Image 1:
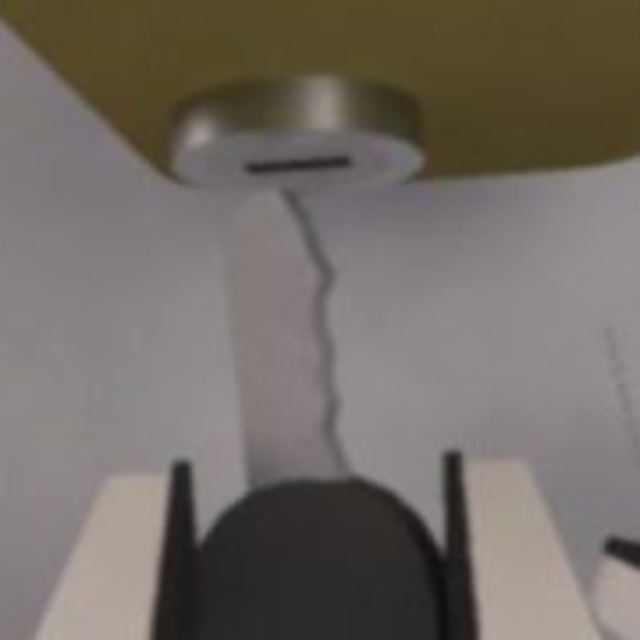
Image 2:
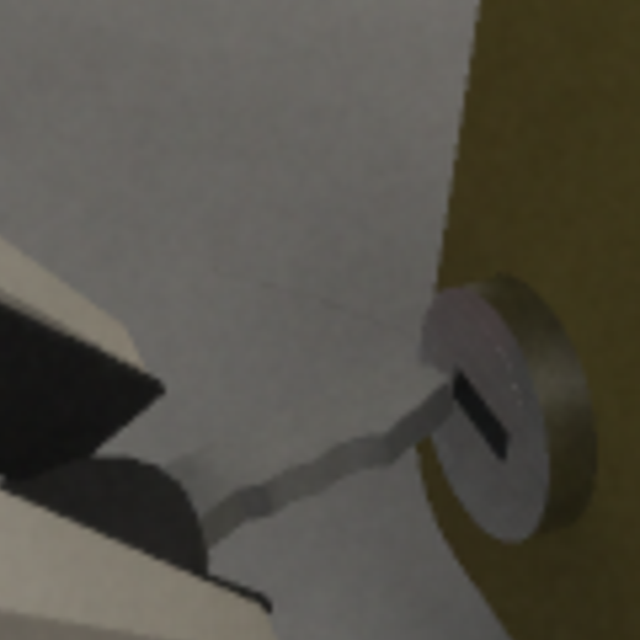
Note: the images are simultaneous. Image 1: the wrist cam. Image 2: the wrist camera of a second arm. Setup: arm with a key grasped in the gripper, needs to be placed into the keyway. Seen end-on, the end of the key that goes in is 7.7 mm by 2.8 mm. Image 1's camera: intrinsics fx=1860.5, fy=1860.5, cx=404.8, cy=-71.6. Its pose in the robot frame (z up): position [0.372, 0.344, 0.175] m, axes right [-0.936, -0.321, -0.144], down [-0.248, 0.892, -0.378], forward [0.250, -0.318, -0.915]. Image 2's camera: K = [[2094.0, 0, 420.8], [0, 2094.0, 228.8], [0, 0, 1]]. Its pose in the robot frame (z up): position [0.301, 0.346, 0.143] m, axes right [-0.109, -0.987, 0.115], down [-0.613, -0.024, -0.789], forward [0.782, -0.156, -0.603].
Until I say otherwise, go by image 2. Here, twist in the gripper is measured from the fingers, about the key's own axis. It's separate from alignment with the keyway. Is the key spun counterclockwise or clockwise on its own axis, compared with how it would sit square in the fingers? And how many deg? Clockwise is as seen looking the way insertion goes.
counterclockwise, 22°
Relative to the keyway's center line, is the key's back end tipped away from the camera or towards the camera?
away
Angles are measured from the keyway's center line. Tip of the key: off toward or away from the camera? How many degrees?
Toward, 5°
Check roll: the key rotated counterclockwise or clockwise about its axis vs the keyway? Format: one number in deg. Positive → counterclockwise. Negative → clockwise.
13
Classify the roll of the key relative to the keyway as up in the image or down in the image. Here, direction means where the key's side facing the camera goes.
up
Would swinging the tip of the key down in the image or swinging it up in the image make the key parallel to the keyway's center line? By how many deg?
down, 10°
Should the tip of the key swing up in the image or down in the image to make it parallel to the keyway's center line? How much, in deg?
down, 10°
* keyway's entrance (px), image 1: (298, 164)
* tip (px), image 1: (272, 191)
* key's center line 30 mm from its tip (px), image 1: (319, 620)
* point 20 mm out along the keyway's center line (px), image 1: (302, 439)
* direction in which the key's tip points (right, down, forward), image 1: [-0.13, -0.97, 0.22]
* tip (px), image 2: (443, 387)
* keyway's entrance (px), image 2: (480, 414)
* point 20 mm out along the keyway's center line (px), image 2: (223, 484)
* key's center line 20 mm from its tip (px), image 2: (192, 506)
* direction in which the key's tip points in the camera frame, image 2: [0.86, -0.38, 0.35]
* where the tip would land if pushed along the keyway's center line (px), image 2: (473, 379)
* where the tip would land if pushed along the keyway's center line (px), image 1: (271, 159)
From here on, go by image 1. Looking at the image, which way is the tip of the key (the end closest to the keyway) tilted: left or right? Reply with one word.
left
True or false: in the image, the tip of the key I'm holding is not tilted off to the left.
False
